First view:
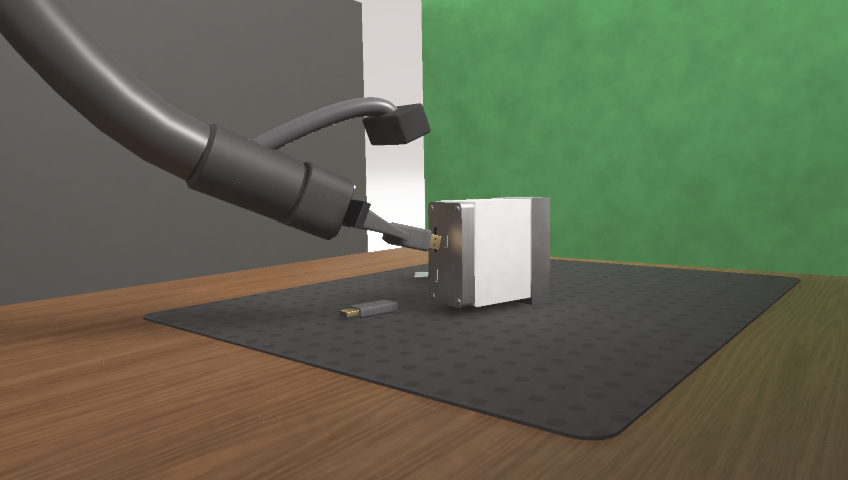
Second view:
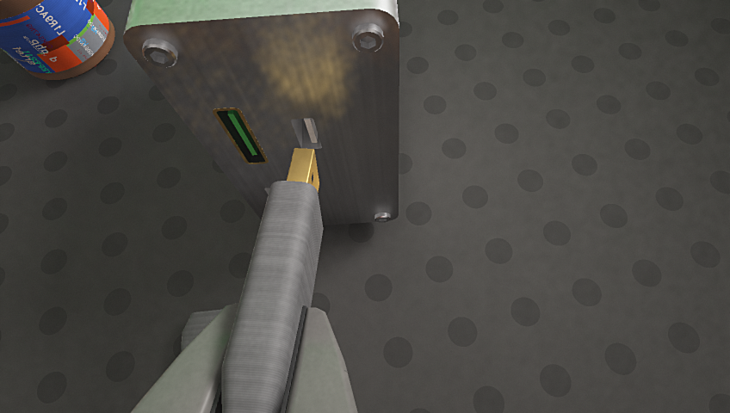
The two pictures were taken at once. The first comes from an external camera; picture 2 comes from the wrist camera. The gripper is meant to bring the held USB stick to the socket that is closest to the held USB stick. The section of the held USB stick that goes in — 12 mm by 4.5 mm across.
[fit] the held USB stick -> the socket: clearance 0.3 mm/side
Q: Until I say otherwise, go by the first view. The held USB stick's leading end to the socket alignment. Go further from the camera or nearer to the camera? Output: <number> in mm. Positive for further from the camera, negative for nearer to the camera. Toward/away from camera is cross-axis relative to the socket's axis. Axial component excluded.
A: -0.1

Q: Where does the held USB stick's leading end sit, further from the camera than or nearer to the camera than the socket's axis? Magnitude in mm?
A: further, 0.1 mm

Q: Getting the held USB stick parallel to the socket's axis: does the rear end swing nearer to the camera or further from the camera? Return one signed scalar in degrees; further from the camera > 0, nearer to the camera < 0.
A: -4

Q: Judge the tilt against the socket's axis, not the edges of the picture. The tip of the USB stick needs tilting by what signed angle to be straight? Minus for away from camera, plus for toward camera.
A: -4°

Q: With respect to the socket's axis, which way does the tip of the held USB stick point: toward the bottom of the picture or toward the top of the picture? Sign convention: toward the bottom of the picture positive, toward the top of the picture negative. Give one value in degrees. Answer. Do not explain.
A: 14

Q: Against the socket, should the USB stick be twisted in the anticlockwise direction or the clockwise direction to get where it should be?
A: anticlockwise

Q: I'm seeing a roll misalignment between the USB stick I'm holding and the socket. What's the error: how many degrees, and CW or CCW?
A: 3° CW

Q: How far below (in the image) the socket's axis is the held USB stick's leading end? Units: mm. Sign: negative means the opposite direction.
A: 1.1

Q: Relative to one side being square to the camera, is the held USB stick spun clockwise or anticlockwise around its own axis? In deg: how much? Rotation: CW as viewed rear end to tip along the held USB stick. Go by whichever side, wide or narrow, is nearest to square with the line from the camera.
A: Hard to tell from this view: probably between 25° clockwise and 3° anticlockwise. A closer look or another angle would help.
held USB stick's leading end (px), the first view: (439, 242)
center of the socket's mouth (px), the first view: (446, 240)
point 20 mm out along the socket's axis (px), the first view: (427, 242)
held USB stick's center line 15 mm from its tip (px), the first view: (424, 239)
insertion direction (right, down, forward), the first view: [0.80, -0.07, 0.59]
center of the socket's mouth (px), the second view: (307, 134)
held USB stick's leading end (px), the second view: (307, 166)
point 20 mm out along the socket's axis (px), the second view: (305, 212)
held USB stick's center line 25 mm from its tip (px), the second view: (287, 261)
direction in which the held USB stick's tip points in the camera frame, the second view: [0.06, -0.80, 0.59]
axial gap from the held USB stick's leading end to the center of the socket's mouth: 7.9 mm
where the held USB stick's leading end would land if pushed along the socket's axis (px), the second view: (308, 137)
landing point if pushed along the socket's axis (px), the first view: (446, 242)

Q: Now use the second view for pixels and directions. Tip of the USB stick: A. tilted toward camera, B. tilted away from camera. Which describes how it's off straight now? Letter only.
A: B

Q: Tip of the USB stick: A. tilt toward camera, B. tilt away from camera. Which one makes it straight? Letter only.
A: A
